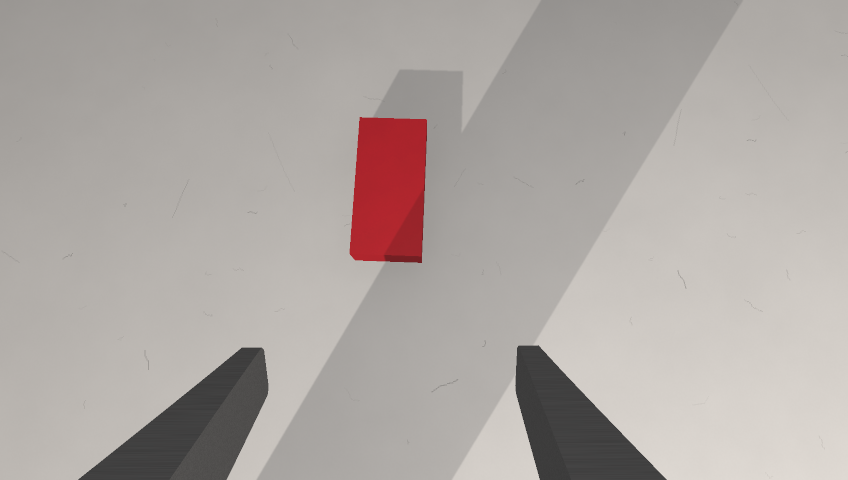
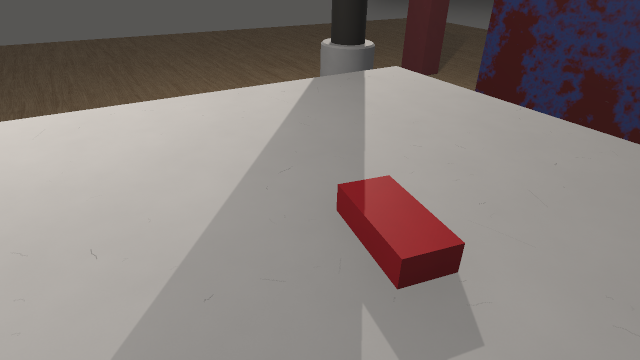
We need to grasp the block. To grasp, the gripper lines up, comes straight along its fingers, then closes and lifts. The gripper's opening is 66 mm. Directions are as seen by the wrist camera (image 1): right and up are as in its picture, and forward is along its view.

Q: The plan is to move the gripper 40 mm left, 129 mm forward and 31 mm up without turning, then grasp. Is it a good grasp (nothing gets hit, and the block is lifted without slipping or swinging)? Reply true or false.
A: false

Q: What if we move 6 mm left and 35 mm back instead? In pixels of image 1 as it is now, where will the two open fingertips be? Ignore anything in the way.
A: (175, 418) and (521, 415)

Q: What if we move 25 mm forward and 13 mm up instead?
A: (292, 307) and (500, 305)
